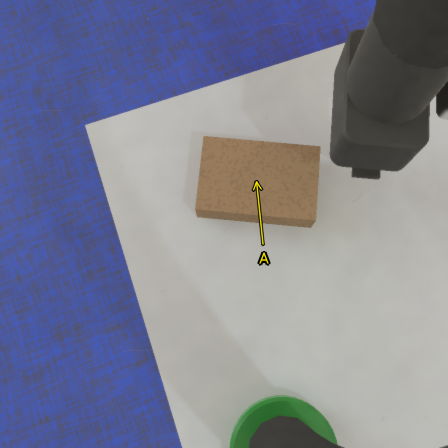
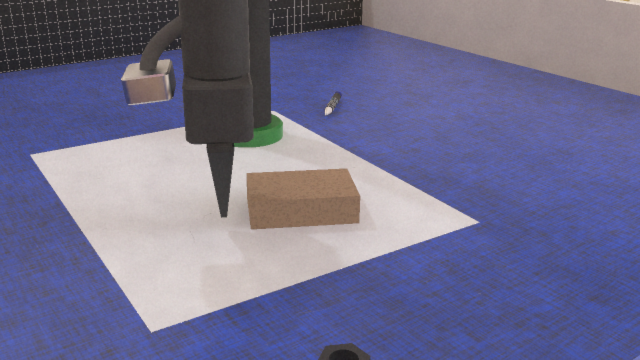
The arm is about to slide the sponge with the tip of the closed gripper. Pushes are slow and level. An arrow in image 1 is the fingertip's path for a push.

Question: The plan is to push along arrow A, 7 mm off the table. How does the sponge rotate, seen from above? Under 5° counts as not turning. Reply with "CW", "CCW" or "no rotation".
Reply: no rotation

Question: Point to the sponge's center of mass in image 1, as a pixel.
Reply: (257, 182)
